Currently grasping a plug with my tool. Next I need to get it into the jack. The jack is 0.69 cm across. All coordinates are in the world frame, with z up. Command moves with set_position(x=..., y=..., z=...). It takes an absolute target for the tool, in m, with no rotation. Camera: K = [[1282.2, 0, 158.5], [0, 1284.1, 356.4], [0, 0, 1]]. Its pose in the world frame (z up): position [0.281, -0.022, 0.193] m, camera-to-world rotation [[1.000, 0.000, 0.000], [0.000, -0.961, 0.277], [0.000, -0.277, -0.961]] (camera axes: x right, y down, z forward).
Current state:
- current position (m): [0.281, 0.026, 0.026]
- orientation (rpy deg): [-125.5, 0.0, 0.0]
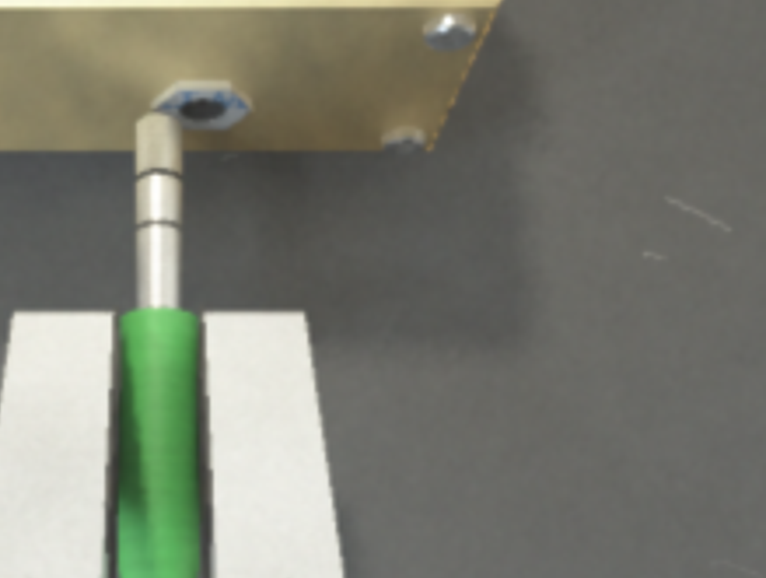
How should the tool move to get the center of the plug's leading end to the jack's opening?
set_position(x=0.287, y=0.027, z=0.026)
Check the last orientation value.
[-125.5, 0.0, 0.0]
